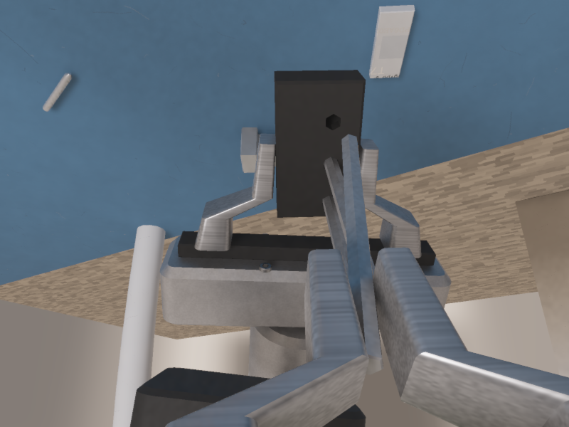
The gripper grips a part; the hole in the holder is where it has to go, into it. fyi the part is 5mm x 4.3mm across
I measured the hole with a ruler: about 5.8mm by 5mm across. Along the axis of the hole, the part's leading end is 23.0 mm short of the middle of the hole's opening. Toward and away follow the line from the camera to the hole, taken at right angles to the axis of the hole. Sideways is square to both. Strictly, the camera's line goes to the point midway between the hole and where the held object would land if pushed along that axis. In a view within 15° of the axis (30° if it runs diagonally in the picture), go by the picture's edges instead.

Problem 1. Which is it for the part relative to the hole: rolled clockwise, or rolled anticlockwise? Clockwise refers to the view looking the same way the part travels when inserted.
anticlockwise
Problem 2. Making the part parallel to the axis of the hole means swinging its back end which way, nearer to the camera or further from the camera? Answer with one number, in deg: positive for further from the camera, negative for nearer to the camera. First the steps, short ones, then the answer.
Tip at [349, 141]
50 mm back along its center line: [358, 252]
If it were straight, that would be at [391, 232]
The difference has a component of 7.4 px further from the camera
At about 4.15 px/mm, that's 7.4 / 4.15 = 1.8 mm
Its back end leans asin(1.8 / 50) = 2° that way, so its tip points nearer to the camera
Final answer: -2
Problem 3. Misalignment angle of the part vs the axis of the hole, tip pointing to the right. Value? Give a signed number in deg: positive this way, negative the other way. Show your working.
Tip at [349, 141]
50 mm back along its center line: [358, 252]
If it were straight, that would be at [391, 232]
The difference has a component of 37.9 px to the left
At about 5.12 px/mm, that's 37.9 / 5.12 = 7.4 mm
Its back end leans asin(7.4 / 50) = 9° that way, so its tip points to the right
Final answer: 9
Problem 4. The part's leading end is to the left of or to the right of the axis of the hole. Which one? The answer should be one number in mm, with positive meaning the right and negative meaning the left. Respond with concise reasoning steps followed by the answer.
Tip at [349, 141], hole at [333, 122]
Gap along the axis ≈ 23.0 mm
Pushed straight in, it lands at [338, 117]
Its miss has a component of 7.0 px to the right
Scale that way ≈ 3.02 px/mm
Offset = 7.0 / 3.02 = 2.3 mm
Final answer: 2.3
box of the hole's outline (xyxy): [325, 114, 340, 130]
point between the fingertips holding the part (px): [355, 275]
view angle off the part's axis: 26°
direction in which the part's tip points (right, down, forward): [0.08, -0.57, 0.81]
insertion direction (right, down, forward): [-0.04, -0.49, 0.87]
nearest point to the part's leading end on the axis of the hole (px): [343, 147]
